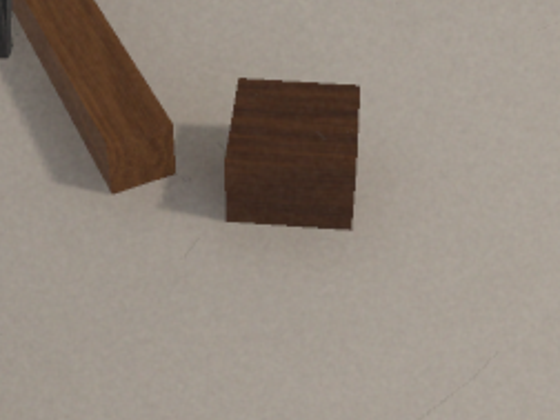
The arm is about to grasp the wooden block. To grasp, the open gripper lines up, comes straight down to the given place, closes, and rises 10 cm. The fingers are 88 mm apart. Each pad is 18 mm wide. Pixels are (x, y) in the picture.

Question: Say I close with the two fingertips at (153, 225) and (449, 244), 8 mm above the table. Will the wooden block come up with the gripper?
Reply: No
